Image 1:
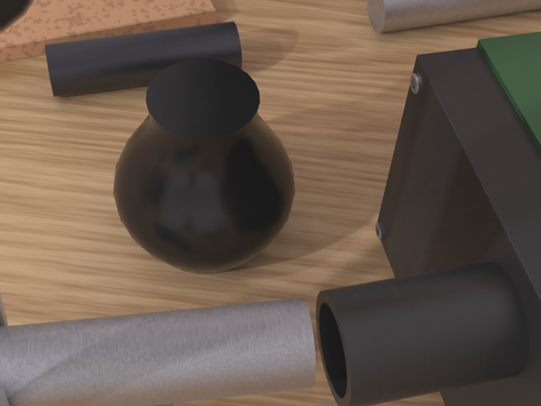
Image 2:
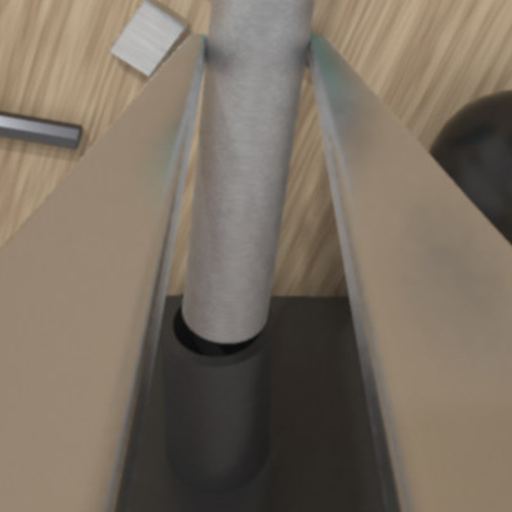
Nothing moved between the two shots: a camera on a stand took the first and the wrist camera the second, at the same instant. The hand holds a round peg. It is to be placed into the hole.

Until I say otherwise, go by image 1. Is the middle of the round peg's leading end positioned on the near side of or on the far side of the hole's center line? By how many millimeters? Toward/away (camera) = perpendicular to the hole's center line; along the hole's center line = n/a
Near side, 1 mm

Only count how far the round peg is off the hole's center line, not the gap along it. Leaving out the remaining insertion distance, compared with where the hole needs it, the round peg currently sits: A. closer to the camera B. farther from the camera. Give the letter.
A

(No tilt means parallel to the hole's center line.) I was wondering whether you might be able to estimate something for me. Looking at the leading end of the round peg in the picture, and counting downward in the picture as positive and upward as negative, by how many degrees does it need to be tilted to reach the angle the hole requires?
-5°

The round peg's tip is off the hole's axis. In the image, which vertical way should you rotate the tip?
Up

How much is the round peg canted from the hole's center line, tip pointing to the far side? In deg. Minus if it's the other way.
-2

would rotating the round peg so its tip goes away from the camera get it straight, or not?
yes

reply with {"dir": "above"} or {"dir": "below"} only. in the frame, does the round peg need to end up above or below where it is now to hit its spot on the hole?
{"dir": "below"}

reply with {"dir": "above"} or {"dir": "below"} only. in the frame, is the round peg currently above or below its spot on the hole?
{"dir": "above"}
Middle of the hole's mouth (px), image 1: (332, 350)
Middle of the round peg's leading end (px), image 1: (307, 342)
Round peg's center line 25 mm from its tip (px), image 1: (199, 353)
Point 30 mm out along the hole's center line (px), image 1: (206, 373)
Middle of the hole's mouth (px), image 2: (217, 321)
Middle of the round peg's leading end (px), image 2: (225, 310)
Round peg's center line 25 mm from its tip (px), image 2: (235, 225)
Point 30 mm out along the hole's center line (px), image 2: (218, 221)
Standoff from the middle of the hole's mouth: 6 mm
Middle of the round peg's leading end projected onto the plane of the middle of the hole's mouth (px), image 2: (225, 328)
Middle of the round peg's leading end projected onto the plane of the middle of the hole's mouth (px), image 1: (331, 338)
